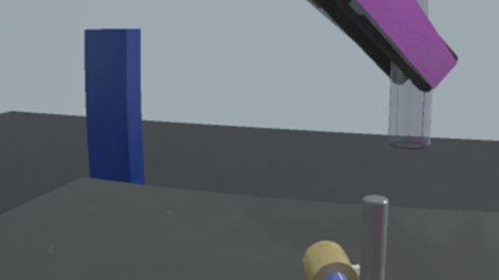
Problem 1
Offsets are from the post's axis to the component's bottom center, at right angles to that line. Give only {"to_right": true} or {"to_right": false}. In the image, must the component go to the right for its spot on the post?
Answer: {"to_right": false}

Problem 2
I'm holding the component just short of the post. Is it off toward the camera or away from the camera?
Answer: It's off away from the camera.
